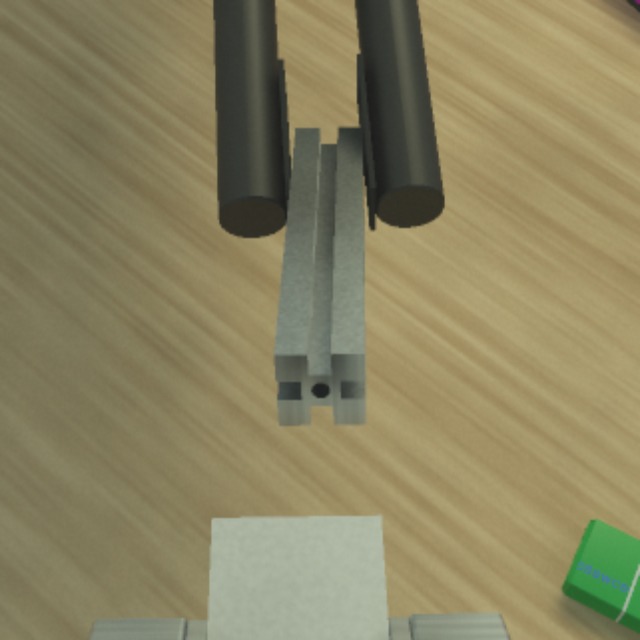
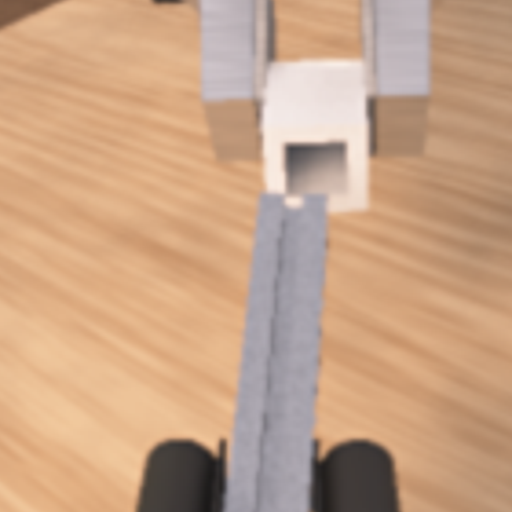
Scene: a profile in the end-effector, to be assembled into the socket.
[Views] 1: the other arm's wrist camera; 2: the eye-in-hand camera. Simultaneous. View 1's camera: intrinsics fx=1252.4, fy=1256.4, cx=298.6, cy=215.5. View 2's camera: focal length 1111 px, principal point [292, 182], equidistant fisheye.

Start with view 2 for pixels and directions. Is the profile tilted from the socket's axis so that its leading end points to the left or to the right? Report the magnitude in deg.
2° right
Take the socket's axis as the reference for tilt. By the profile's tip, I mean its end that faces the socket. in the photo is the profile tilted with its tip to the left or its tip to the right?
right
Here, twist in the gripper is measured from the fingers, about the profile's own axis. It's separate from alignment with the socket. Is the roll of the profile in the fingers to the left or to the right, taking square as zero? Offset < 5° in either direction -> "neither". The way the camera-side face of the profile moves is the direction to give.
neither
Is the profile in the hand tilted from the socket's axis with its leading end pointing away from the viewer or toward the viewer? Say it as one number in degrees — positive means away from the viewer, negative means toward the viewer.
-16
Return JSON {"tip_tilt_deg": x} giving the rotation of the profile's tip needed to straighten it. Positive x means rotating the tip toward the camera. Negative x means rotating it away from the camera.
{"tip_tilt_deg": -16}
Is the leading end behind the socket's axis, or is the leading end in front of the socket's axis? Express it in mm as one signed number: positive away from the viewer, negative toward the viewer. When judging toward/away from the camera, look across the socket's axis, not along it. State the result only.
-3.6
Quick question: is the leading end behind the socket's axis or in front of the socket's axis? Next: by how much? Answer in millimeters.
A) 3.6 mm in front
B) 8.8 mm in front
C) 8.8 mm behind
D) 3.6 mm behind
A
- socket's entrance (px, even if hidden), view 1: [297, 558]
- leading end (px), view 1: [320, 390]
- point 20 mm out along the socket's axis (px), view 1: [295, 400]
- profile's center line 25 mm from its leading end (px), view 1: [325, 268]
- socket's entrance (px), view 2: [316, 169]
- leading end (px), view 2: [294, 215]
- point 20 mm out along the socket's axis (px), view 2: [314, 241]
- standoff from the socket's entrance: 18.6 mm
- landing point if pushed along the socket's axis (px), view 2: [297, 150]
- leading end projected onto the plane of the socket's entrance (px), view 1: [325, 539]
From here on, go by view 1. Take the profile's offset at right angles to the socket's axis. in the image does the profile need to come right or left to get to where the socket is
left
